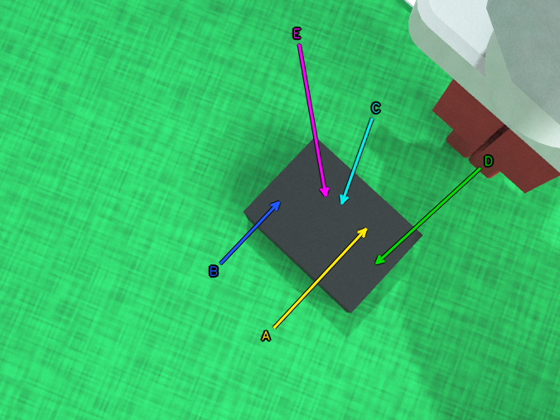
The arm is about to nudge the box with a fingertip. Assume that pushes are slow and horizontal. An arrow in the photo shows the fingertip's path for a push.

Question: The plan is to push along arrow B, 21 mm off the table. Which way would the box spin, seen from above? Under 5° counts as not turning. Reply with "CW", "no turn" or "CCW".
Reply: CW
